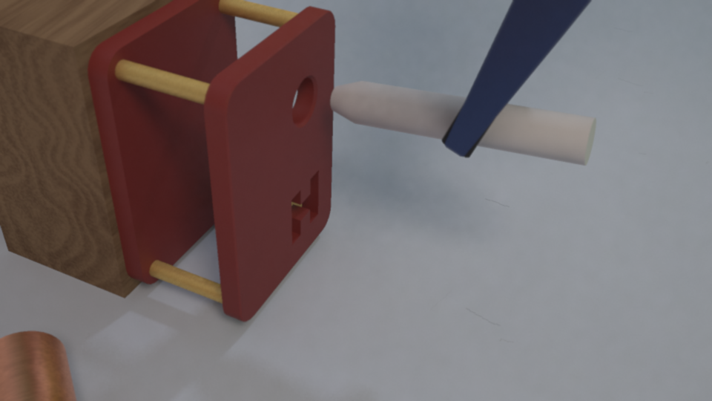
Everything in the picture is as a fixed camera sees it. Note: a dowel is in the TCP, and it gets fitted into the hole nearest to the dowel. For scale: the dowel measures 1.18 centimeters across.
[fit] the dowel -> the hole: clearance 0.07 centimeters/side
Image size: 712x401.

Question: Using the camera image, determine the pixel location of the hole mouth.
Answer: (305, 101)
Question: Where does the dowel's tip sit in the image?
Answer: (336, 98)
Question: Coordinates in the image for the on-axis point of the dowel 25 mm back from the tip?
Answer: (420, 112)
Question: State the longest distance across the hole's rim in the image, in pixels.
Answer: 48
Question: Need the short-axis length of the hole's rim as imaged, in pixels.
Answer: 20
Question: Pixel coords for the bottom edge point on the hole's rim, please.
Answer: (299, 125)
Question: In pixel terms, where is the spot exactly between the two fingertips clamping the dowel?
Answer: (469, 128)
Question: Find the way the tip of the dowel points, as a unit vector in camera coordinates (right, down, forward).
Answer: [-0.90, -0.20, 0.39]
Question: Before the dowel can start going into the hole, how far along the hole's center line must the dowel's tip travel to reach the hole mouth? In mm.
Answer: 6.6 mm
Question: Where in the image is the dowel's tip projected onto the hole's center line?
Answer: (326, 107)
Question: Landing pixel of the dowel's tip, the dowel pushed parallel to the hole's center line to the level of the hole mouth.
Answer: (315, 92)
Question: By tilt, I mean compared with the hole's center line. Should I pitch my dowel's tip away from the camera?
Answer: No.
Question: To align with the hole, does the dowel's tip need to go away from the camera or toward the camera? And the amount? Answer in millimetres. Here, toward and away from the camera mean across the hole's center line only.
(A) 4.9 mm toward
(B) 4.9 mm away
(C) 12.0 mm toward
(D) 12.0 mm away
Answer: A
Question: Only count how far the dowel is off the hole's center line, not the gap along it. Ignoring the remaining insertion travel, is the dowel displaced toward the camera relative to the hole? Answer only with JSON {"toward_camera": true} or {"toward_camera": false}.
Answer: {"toward_camera": false}
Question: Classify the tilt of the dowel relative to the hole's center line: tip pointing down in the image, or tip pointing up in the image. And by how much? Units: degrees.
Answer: 5 degrees down
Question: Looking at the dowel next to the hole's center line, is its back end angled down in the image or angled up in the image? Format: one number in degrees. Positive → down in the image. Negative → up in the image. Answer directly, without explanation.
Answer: -5
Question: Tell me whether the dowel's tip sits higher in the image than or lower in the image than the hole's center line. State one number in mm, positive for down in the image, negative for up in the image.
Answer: -3.1
